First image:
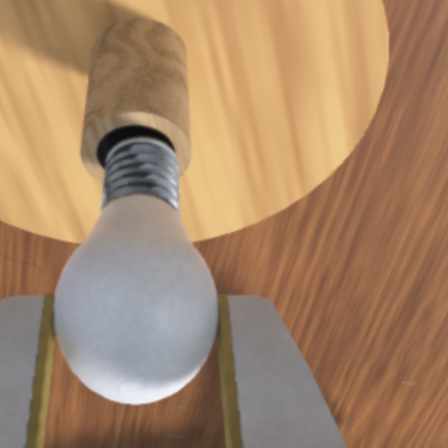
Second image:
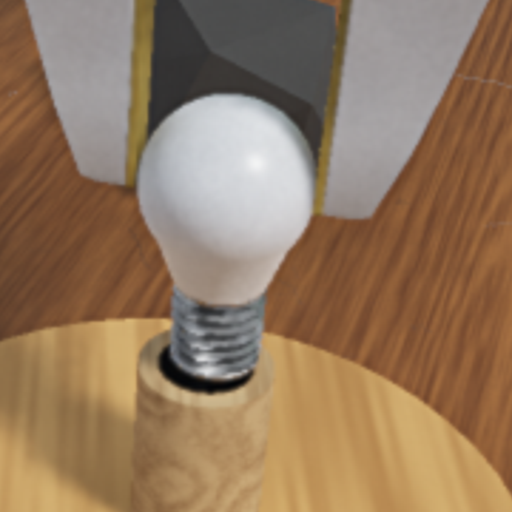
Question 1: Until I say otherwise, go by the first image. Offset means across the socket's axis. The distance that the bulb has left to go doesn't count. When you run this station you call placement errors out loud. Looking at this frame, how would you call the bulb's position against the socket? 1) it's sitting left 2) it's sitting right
2
